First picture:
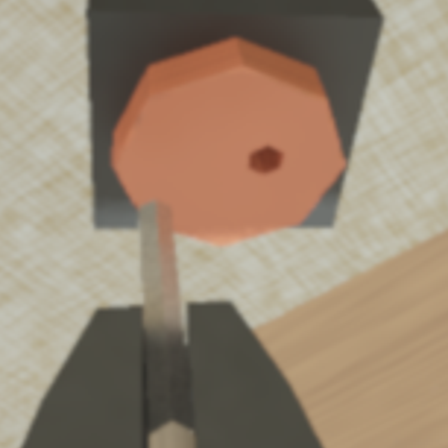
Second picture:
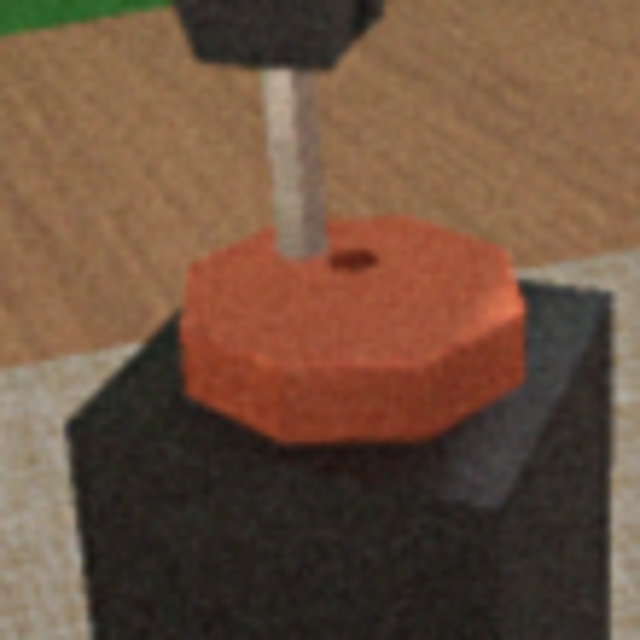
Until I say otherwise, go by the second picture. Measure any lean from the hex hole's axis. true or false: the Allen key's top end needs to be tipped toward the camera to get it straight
true
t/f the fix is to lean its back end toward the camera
true
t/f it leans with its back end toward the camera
false
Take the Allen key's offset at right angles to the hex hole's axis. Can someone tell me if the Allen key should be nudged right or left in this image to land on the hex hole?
It should be nudged right.
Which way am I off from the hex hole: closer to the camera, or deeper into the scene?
Closer to the camera.
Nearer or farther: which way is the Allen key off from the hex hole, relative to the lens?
Nearer
